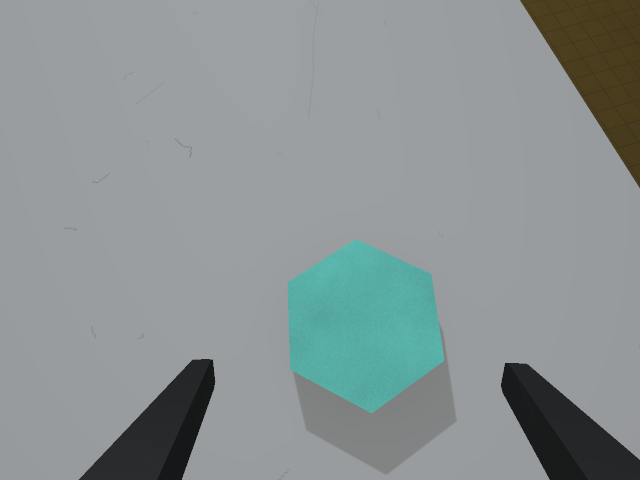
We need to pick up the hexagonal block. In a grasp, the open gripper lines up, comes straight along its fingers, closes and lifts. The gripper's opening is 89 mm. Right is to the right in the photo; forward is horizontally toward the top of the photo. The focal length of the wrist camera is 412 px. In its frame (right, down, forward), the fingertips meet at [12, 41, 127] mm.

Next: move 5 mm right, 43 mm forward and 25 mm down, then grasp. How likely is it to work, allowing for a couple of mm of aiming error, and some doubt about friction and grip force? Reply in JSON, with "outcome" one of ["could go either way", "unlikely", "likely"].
{"outcome": "unlikely"}
